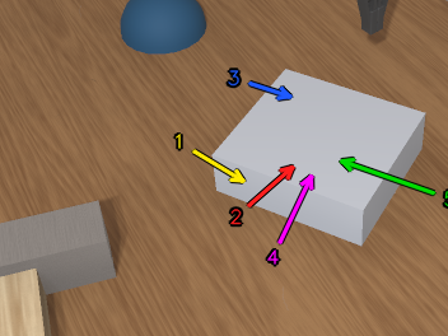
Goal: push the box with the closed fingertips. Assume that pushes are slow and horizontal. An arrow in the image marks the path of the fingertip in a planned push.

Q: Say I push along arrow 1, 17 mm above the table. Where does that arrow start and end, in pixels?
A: From [194, 151] to [242, 180]

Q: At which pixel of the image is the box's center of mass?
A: [321, 151]

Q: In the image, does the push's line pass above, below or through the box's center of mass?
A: Below it

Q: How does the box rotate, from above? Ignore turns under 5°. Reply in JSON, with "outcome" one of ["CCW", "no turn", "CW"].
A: {"outcome": "CCW"}
